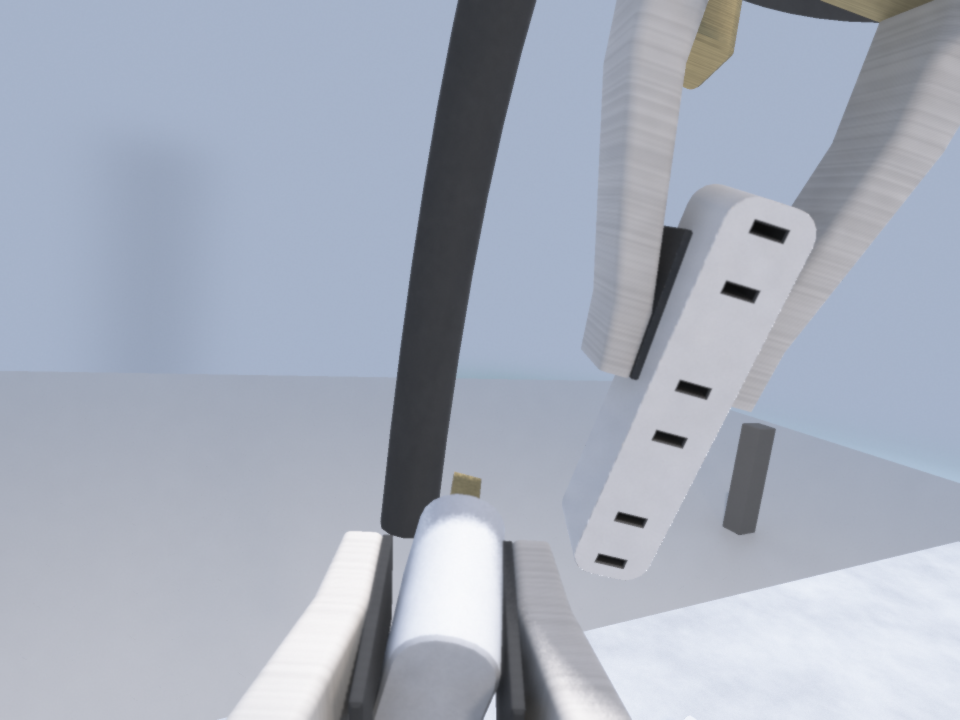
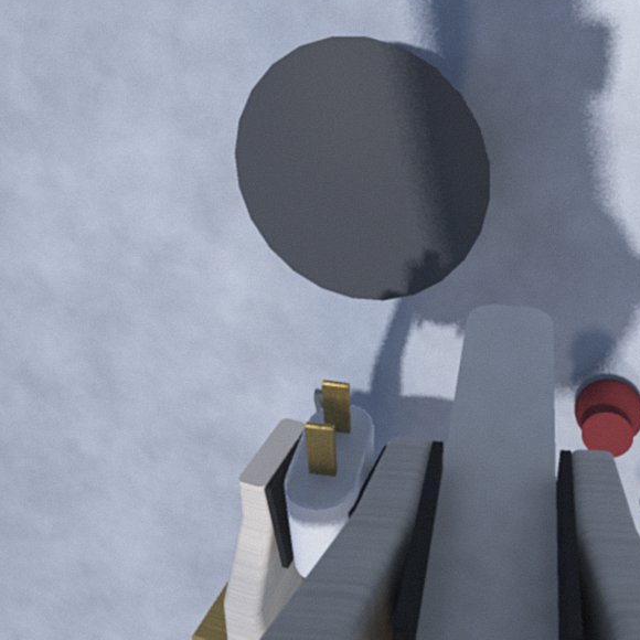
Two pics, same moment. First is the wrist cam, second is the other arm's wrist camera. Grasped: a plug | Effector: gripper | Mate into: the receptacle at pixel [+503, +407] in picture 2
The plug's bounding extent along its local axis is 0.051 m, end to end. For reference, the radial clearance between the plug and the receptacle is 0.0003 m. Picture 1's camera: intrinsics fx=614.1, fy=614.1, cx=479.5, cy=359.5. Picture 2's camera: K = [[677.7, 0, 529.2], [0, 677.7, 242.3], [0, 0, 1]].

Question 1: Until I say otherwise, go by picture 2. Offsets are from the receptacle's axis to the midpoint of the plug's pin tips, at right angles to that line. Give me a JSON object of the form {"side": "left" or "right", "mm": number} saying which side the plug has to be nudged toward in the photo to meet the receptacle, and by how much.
{"side": "right", "mm": 40.2}
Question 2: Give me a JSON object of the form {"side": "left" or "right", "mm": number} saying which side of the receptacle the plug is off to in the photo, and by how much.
{"side": "left", "mm": 40.2}
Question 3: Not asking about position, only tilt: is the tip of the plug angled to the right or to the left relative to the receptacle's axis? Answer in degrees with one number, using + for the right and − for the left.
3
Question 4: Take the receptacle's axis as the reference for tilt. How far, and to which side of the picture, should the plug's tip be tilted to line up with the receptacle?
3° to the left
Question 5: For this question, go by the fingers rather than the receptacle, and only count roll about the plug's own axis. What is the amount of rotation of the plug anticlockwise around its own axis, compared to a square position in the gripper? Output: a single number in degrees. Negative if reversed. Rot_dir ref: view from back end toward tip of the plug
-12
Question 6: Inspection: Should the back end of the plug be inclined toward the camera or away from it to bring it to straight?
The back end should be inclined 4° toward the camera.
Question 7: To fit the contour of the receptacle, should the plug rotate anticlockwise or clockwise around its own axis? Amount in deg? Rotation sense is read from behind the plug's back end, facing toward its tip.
clockwise, 1°
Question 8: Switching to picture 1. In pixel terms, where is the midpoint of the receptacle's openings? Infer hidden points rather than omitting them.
[620, 540]
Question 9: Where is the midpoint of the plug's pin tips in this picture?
[460, 498]
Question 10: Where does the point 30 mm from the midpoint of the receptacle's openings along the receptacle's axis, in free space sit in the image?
[656, 641]
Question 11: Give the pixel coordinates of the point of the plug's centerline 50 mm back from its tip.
[432, 700]
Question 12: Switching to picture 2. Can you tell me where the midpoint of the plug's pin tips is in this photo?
[327, 403]
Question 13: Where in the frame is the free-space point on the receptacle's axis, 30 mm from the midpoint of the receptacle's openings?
[497, 491]
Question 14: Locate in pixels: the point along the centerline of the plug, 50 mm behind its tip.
[335, 525]
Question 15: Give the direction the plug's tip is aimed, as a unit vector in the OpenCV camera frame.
[0.13, -0.81, -0.58]
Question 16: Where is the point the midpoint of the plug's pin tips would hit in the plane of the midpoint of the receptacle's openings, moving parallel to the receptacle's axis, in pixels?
[327, 400]
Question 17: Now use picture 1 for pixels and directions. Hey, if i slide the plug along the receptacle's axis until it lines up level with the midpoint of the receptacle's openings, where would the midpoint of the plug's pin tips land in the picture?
[460, 496]
